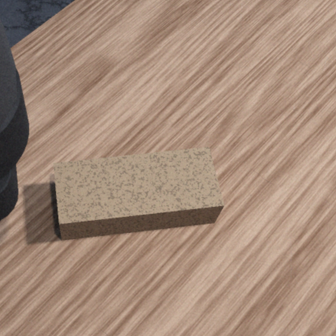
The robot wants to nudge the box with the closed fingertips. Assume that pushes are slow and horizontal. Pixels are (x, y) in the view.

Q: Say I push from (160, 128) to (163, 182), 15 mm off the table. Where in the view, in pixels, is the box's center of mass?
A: (135, 193)

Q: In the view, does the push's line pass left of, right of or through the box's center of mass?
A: Right of it

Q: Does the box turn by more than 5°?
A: Yes.
